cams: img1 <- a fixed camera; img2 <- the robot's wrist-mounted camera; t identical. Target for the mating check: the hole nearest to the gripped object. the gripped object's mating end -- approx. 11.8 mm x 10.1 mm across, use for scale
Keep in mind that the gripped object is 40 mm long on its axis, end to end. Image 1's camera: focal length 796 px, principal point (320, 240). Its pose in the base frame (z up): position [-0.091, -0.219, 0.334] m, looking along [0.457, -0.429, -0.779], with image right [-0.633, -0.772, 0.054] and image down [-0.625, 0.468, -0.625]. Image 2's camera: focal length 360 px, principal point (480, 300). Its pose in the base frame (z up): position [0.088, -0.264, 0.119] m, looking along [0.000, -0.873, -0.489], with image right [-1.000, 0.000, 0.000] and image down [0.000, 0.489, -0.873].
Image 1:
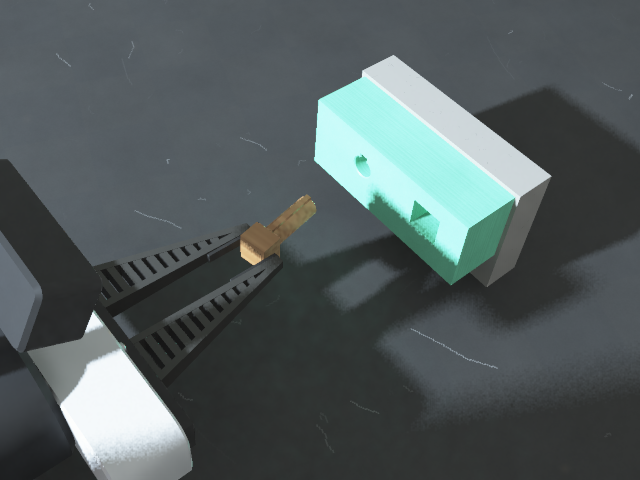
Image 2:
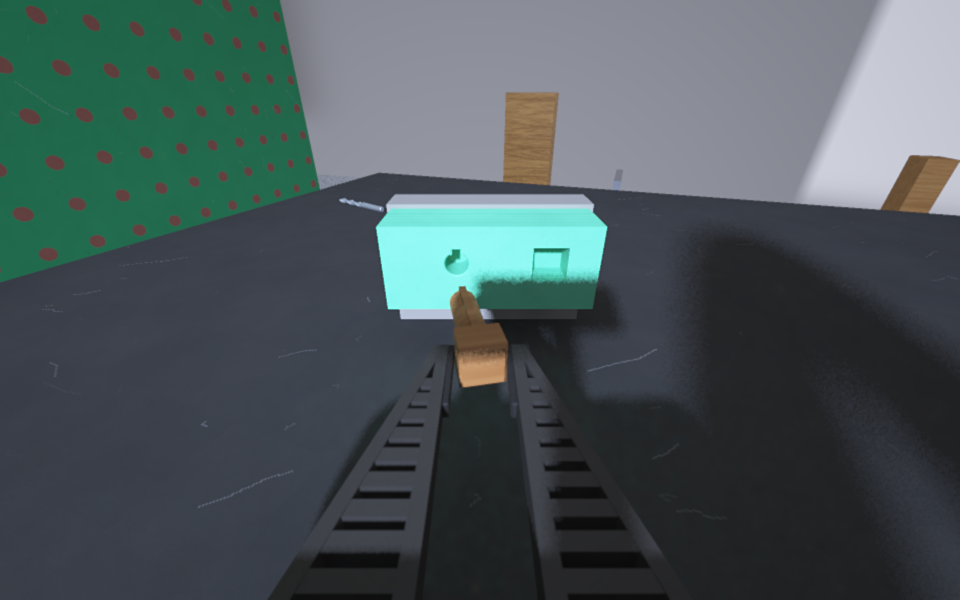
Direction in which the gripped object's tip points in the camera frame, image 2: [-0.20, -0.47, 0.86]
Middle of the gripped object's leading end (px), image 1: (308, 204)
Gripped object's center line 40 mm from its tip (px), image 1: (251, 254)
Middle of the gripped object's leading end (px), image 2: (462, 301)
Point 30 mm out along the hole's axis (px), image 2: (452, 294)
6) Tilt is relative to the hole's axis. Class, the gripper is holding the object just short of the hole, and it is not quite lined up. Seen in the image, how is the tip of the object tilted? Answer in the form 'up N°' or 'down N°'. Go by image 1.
up 9°
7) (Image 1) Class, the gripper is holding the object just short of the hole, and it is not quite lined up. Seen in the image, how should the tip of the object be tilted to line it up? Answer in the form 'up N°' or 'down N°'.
down 9°
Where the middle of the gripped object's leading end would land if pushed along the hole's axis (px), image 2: (465, 262)
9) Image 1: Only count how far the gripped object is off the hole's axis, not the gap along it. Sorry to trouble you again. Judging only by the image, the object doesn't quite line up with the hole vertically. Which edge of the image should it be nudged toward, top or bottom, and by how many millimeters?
Top, 2.9 mm
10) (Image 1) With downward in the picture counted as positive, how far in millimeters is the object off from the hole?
+2.9 mm
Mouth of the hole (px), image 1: (362, 167)
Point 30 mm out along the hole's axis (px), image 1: (315, 194)
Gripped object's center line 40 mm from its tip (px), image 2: (483, 367)
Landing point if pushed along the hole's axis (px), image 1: (368, 170)
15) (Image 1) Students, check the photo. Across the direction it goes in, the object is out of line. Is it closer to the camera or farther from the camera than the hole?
Closer
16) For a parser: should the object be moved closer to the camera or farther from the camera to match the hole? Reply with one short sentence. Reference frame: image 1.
It should be moved farther from the camera.
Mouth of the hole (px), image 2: (456, 264)
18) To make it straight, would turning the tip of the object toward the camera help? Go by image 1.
Yes
